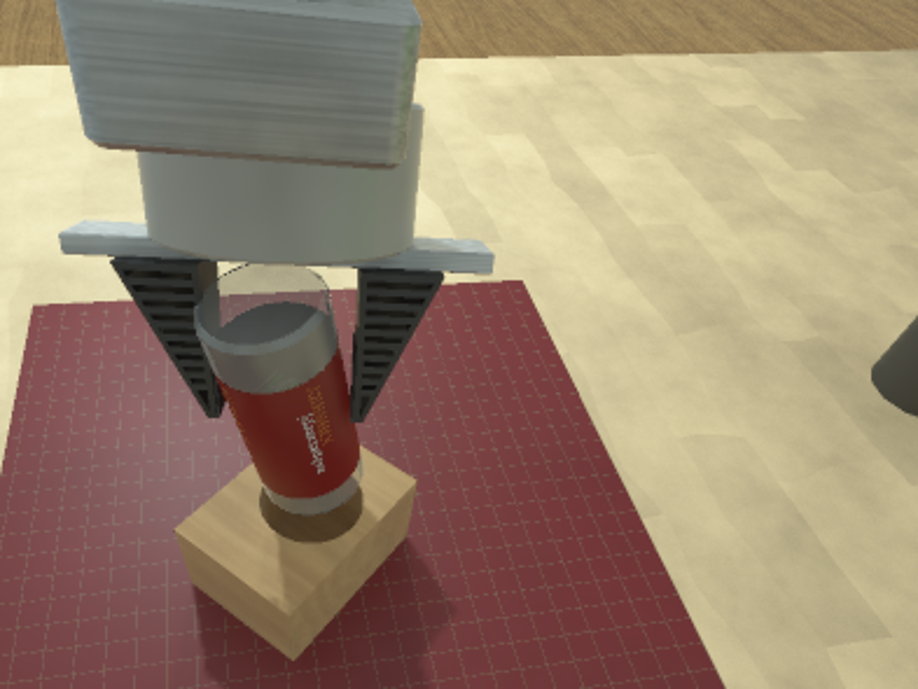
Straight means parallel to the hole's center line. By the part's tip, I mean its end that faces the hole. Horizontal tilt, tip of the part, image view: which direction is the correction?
Left
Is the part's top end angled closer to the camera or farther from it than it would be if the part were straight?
It's angled closer to the camera.
